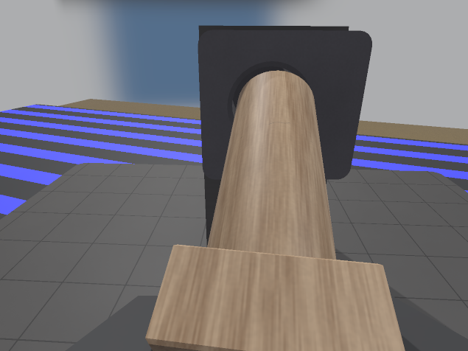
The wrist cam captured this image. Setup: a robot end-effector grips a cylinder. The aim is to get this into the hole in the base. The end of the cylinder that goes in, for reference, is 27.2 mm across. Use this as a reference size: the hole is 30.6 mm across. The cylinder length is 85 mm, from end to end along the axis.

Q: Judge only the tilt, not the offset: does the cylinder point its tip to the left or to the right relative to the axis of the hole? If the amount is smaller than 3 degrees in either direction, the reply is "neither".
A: right
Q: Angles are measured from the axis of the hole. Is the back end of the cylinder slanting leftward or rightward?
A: It slants leftward.
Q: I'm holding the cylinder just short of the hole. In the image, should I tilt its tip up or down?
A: Down
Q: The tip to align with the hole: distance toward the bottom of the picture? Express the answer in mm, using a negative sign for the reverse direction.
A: +3
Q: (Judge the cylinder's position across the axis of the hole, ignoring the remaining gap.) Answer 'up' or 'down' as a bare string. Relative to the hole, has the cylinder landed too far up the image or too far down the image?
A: up
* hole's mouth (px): [270, 106]
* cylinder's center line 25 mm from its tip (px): [273, 151]
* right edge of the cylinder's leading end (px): [313, 109]
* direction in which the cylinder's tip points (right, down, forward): [0.12, -0.69, 0.71]
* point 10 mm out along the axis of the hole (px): [273, 112]
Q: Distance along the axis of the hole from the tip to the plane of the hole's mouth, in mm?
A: Hard to tell when looking along the axis: roughly 11 to 25 mm. A side view would help.
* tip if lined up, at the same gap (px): [274, 114]
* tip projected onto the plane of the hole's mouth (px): [270, 99]
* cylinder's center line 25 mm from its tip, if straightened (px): [287, 124]
